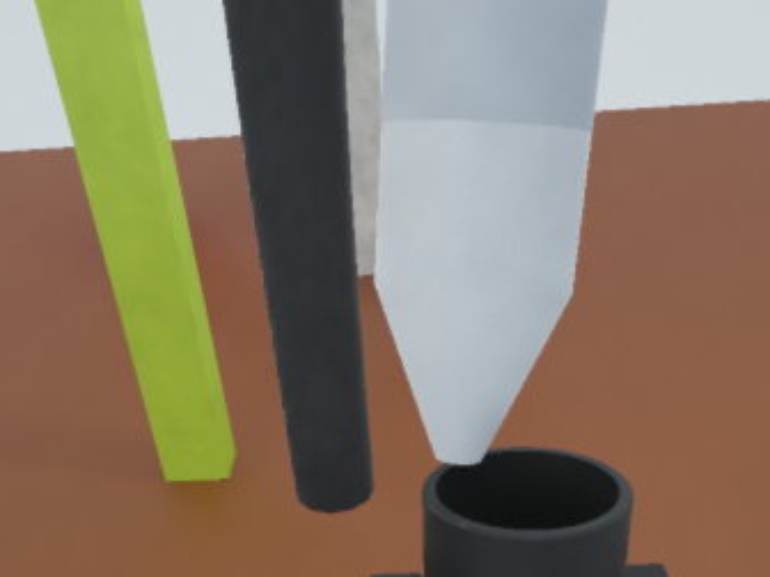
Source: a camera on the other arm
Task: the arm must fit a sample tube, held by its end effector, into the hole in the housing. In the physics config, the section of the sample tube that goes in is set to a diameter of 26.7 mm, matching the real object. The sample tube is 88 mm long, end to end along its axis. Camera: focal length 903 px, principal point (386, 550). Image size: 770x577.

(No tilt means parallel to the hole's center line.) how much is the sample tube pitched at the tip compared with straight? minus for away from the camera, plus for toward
+8°
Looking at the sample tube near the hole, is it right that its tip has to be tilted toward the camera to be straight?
No
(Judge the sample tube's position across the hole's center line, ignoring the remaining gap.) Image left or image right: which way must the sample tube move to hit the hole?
Image right
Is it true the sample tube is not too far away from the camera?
Yes
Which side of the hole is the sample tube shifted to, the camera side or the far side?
The camera side, 1.8 mm.
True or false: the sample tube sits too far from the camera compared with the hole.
False
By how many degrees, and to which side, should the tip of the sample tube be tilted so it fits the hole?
4° to the right
